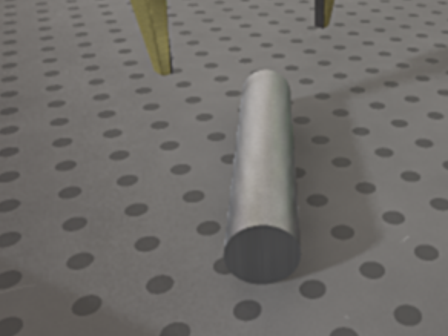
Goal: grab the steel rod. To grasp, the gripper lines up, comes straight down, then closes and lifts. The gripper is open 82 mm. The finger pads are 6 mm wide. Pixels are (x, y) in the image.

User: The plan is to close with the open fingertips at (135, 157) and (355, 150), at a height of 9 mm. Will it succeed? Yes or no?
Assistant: Yes
